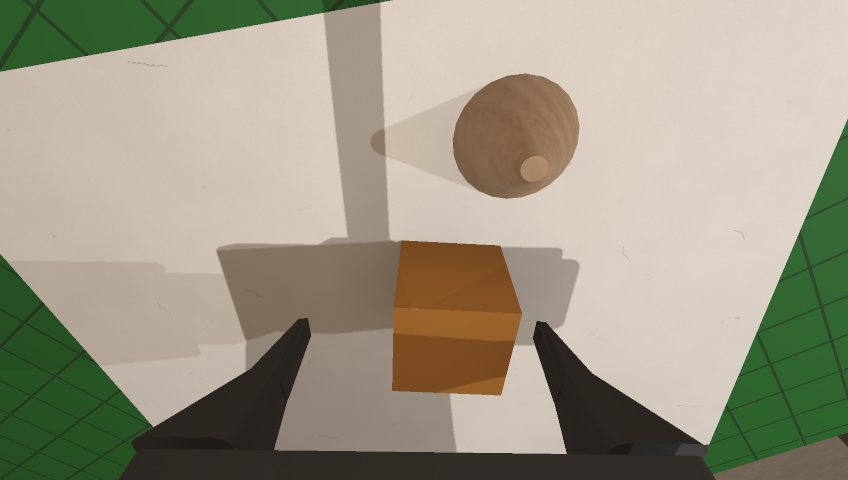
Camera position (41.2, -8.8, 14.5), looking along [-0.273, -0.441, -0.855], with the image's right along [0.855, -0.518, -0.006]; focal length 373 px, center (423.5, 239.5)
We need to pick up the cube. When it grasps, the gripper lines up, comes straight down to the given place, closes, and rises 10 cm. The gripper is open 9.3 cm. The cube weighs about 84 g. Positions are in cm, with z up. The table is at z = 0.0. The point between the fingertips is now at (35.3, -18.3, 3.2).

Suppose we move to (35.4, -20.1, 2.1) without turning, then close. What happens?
It's held firmly, and lifts cleanly.

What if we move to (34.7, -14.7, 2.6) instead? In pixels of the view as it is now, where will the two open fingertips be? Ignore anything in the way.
(242, 264) and (481, 267)

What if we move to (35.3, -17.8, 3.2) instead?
(302, 318) and (529, 321)

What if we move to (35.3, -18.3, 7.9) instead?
(268, 438) and (572, 442)
